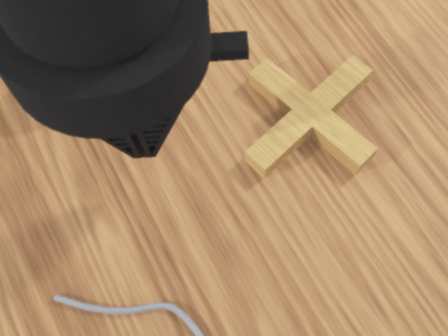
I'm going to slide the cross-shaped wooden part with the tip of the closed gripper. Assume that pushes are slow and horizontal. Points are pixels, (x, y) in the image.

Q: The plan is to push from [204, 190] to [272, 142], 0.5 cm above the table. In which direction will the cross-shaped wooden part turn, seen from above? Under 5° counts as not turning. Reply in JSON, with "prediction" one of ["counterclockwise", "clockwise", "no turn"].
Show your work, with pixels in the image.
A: In the image, it goes mostly right.
The center of mass is at [310, 114].
The push's line passes through the center of mass.
Pushing right, through the center of mass, slides it with almost no turn.
Answer: {"prediction": "no turn"}
